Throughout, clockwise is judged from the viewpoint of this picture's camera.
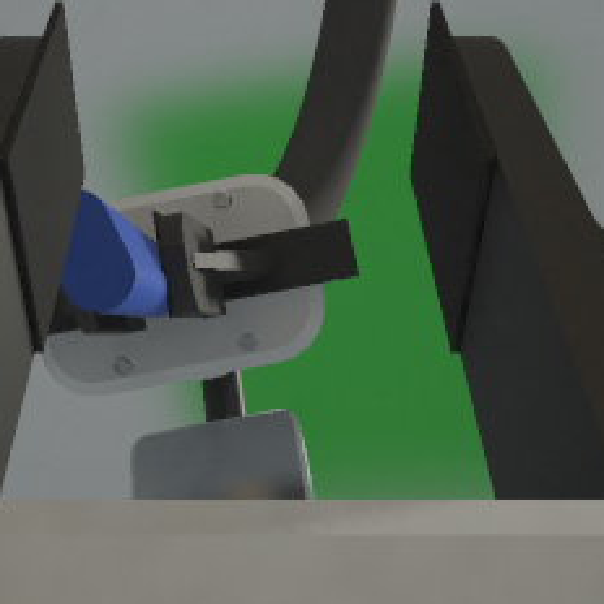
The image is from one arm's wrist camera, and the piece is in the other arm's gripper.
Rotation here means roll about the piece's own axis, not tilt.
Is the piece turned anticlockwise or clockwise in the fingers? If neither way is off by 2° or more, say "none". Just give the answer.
Anticlockwise
